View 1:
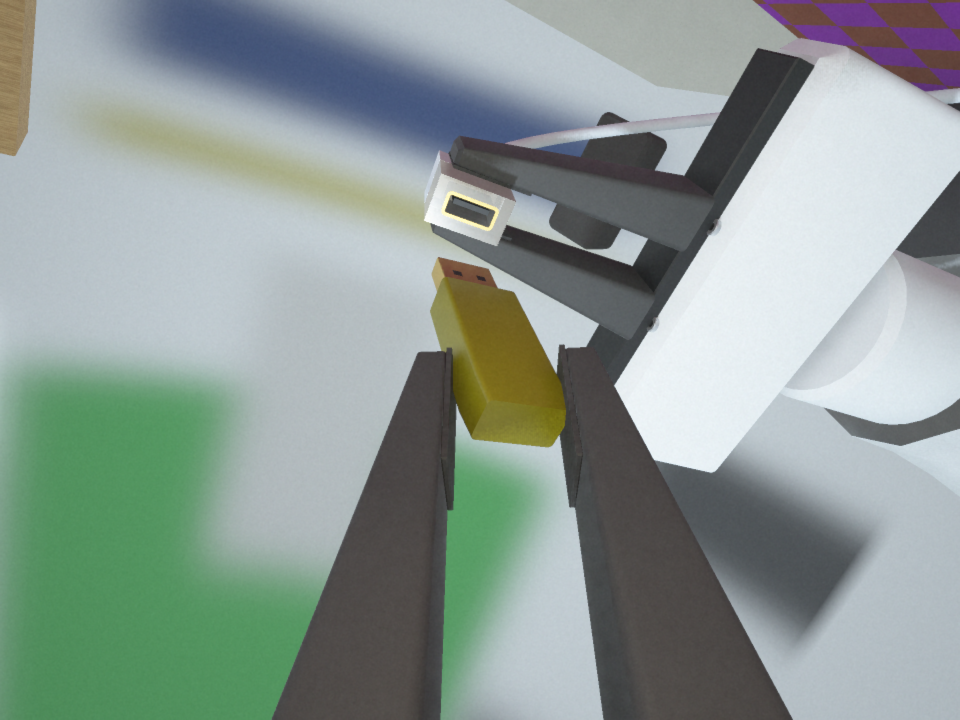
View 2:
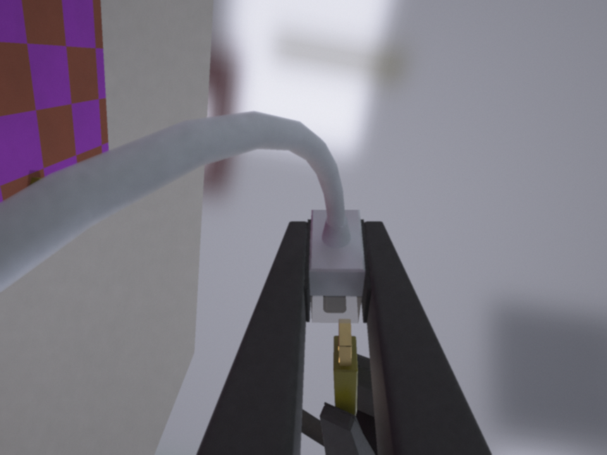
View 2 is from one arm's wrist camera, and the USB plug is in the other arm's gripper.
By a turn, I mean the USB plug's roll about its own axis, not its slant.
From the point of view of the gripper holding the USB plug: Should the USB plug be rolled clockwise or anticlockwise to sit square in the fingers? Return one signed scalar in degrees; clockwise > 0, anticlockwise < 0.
-23
